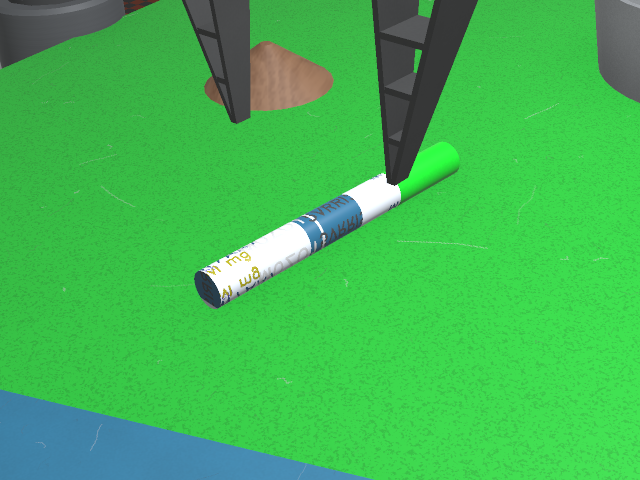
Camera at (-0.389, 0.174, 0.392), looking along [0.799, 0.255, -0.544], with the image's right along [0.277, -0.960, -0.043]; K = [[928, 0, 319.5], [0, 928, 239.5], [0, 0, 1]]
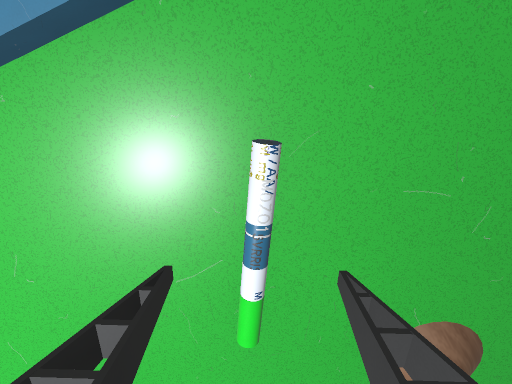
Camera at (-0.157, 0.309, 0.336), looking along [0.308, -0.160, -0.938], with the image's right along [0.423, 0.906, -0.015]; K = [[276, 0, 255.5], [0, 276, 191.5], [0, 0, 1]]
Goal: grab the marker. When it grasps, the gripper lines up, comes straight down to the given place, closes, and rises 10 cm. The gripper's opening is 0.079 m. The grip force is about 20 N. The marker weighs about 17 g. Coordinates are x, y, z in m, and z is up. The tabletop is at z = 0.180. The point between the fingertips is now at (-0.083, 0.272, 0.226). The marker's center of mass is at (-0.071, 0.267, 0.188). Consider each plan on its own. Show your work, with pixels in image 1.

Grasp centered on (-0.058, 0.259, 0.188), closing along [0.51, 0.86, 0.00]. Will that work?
Open fingertips: (302, 172) and (435, 237)
Their height above the table: 0.008 m
Way in: clear.
The fingers overlap it by 0.008 m from their tips.
Width at the pads: 0.015 m
Once gripped, the pads press on it about 5° from head-on.
Weight: about 17 g
Center of mass: (339, 217), 0.015 m horizontally from the middle of where it's gripped
The pads can hold that.
Answer: Yes.

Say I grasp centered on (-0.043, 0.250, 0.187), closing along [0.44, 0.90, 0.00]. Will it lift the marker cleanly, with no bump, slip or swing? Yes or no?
Open fingertips: (324, 165) and (465, 221)
Their height above the table: 0.007 m
Way in: clear.
The fingers overlap it by 0.009 m from their tips.
Width at the pads: 0.016 m
Once gripped, the pads press on it head-on.
Weight: about 17 g
Center of mass: (339, 217), 0.031 m horizontally from the middle of where it's gripped
The pads can hold that.
Answer: Yes

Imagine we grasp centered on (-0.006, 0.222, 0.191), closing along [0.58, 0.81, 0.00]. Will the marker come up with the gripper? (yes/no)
Open fingertips: (409, 122) and (534, 181)
Their height above the table: 0.011 m
Way in: clear.
Between the pads: nothing. They close 0.004 m to the side of it.
Answer: no

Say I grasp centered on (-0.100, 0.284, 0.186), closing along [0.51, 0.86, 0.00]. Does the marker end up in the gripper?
Open fingertips: (217, 219) and (348, 295)
Their height above the table: 0.006 m
Way in: clear.
The fingers overlap it by 0.010 m from their tips.
Width at the pads: 0.015 m
Once gripped, the pads press on it head-on.
Weight: about 17 g
Center of mass: (339, 217), 0.034 m horizontally from the middle of where it's gripped
The pads can hold that.
Answer: Yes.
